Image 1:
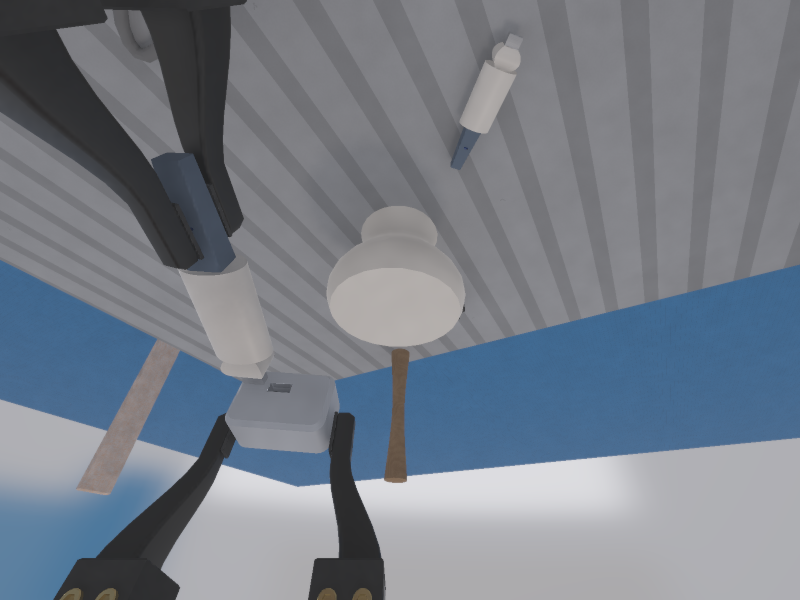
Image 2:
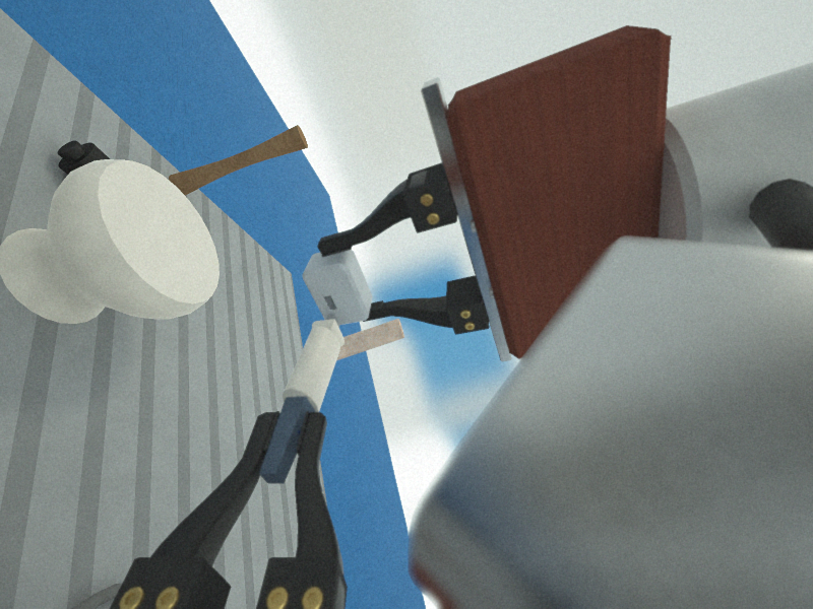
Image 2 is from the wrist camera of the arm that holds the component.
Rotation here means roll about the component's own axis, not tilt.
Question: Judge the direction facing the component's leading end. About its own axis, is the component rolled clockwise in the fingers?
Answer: Yes
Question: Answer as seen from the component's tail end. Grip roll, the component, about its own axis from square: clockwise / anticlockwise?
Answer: Anticlockwise
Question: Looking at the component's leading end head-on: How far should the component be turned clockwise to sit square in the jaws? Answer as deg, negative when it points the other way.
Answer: -13.4
